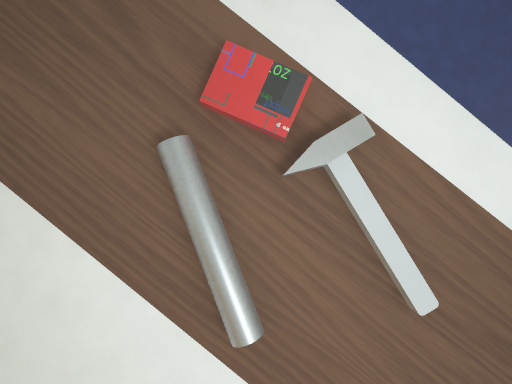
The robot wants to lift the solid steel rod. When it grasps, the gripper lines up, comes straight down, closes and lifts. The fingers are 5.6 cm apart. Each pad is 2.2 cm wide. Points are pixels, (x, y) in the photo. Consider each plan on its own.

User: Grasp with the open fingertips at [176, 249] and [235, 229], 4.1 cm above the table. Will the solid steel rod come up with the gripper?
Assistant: No.

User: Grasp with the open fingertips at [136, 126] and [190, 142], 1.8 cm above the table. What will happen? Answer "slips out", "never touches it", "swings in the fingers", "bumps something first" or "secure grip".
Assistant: bumps something first

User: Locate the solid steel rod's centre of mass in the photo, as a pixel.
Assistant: [210, 238]
